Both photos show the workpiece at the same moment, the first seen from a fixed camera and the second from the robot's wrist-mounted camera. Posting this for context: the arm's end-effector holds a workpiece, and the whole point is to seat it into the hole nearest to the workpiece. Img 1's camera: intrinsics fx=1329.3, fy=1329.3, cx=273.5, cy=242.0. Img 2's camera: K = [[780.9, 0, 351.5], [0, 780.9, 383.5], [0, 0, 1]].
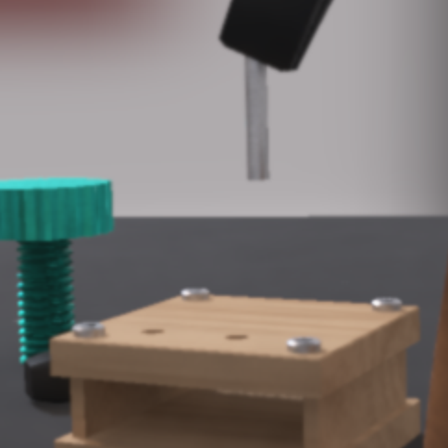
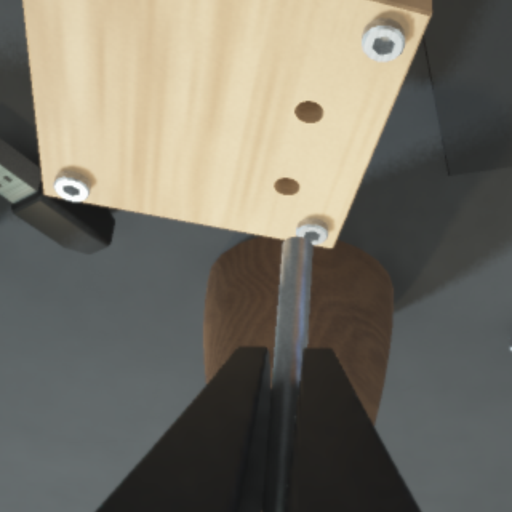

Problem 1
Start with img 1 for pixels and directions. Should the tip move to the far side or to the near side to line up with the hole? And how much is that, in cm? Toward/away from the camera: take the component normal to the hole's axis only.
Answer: 0.1 cm to the far side
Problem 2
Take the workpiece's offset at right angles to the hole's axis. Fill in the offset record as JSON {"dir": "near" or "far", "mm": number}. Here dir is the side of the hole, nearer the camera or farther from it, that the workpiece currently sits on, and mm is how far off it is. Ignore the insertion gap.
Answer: {"dir": "near", "mm": 1}
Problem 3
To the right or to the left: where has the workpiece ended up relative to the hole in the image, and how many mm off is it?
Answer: To the right, 5 mm
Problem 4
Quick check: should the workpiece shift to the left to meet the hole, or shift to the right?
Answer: It should shift to the left.
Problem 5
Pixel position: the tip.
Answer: (258, 179)
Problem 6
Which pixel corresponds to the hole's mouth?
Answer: (236, 337)
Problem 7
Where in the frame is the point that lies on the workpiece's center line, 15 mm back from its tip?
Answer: (256, 99)
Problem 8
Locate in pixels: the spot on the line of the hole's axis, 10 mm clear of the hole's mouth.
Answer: (235, 285)
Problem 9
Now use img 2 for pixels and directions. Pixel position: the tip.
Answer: (297, 245)
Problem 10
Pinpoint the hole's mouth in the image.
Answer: (309, 112)
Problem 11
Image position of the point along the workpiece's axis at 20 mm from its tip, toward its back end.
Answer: (289, 373)
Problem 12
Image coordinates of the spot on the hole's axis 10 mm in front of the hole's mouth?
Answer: (306, 159)
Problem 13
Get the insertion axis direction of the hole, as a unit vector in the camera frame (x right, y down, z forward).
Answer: [0.02, -0.89, 0.46]
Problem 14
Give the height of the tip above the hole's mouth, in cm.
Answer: 3.0
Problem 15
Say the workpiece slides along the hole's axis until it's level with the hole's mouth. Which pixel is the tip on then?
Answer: (308, 88)
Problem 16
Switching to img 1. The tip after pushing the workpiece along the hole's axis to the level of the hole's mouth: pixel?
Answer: (261, 337)
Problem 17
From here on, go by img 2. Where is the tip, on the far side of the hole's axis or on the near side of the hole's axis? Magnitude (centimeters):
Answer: 0.5 cm to the near side
